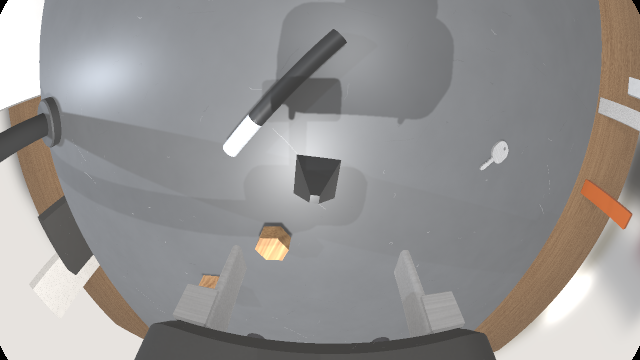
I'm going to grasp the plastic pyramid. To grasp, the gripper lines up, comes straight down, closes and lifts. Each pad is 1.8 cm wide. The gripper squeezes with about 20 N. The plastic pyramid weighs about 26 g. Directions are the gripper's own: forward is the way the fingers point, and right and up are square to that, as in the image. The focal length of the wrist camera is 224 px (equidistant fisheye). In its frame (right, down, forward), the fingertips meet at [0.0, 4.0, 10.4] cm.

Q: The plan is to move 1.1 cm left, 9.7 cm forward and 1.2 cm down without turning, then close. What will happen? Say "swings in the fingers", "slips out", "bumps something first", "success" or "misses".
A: success
